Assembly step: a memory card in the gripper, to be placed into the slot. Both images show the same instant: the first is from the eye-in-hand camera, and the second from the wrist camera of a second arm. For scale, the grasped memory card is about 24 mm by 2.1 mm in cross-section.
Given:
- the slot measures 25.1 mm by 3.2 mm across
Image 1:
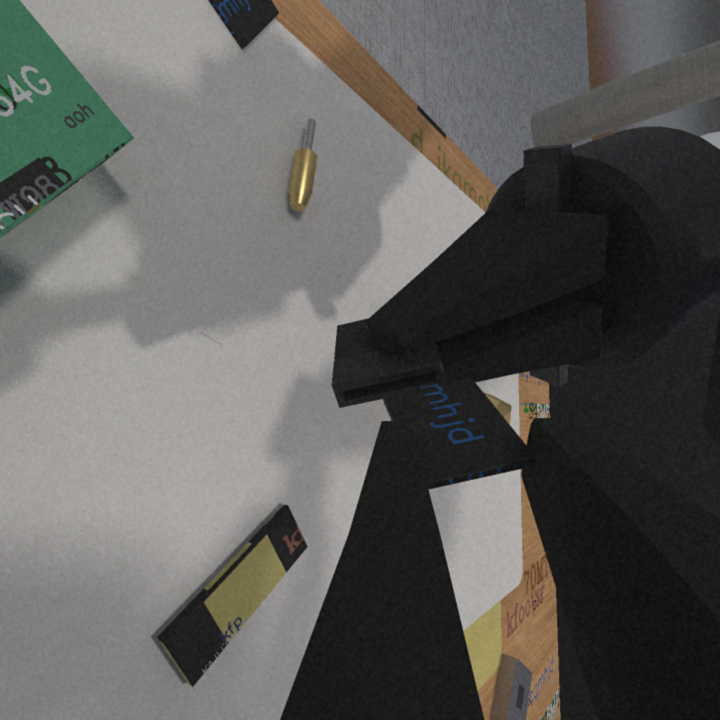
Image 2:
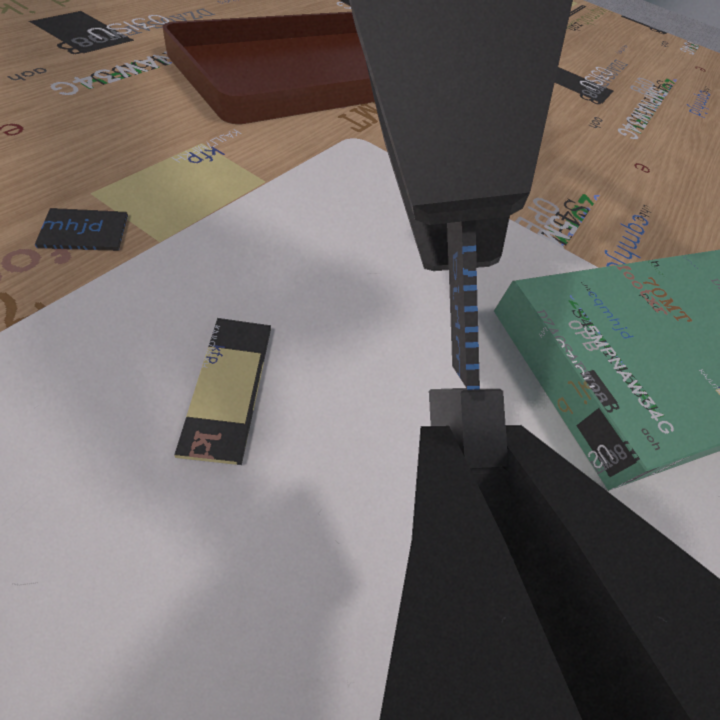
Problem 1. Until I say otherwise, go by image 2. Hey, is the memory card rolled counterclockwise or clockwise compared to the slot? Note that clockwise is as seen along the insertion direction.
Clockwise
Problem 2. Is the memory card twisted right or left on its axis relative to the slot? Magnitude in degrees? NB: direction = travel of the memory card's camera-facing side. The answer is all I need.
Left, 9°
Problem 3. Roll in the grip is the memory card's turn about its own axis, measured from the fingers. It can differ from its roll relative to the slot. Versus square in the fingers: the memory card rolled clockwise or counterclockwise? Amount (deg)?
Counterclockwise, 4°
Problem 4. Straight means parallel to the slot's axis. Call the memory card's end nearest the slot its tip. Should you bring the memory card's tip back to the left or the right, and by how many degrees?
The right, 2°
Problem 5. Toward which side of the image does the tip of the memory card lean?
Left
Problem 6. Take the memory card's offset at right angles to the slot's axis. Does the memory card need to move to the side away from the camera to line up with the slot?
Yes
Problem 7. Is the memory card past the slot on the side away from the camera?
No
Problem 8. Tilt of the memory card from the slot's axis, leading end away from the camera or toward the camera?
Away
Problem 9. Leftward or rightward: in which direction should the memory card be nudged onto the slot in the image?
Leftward
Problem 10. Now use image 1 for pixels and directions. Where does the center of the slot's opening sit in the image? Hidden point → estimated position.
[388, 386]
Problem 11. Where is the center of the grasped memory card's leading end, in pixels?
[427, 389]
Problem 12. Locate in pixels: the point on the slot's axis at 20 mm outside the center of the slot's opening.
[394, 435]
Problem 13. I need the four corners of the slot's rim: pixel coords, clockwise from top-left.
[341, 391], [434, 371], [436, 381], [345, 400]
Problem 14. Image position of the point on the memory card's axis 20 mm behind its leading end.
[457, 437]
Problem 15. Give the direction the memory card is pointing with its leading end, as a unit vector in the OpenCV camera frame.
[-0.18, -0.47, 0.86]
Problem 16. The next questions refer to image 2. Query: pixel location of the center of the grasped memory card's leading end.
[464, 376]
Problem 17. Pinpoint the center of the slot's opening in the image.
[460, 388]
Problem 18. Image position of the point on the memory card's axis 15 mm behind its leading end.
[461, 297]
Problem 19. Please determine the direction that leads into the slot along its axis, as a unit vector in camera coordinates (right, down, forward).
[0.04, 1.00, -0.07]
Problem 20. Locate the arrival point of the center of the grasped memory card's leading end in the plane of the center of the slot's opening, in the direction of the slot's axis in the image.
[464, 389]
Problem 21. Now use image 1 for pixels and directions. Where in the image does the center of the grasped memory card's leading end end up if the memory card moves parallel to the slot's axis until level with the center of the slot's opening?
[426, 384]
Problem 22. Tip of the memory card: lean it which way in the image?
Right
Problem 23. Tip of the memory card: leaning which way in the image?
Left
